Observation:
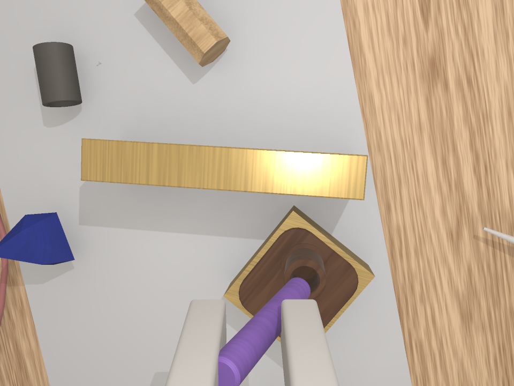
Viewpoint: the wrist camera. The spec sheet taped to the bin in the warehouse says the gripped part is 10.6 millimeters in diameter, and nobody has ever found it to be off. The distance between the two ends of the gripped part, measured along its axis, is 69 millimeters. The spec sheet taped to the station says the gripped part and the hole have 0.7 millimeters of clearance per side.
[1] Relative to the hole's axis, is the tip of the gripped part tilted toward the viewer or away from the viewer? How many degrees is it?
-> toward, 3 degrees
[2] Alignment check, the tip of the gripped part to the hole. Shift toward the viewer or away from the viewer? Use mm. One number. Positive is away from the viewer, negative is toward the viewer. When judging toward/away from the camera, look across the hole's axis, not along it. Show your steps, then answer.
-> Tip at (299, 288), hole at (304, 280)
Gap along the axis ≈ 2.8 mm
Pushed straight in, it lands at (299, 286)
Its miss has a component of 6.2 px away from the viewer
Scale that way ≈ 2.28 px/mm
Offset = 6.2 / 2.28 = 2.7 mm
So: -2.7
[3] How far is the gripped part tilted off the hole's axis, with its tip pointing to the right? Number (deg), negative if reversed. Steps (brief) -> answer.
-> Tip at (299, 288)
50 mm back along its center line: (249, 344)
If it were straight, that would be at (297, 340)
The difference has a component of 48.7 px to the left
At about 3.22 px/mm, that's 48.7 / 3.22 = 15.1 mm
Its rear end leans asin(15.1 / 50) = 18° that way, so its tip points to the right
So: +18
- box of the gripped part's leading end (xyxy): [289, 279, 308, 298]
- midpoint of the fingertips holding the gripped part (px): (253, 322)
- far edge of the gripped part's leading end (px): (299, 298)
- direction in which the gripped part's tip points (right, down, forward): [0.40, -0.15, 0.90]
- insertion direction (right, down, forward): [0.11, -0.10, 0.99]
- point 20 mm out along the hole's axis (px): (305, 296)
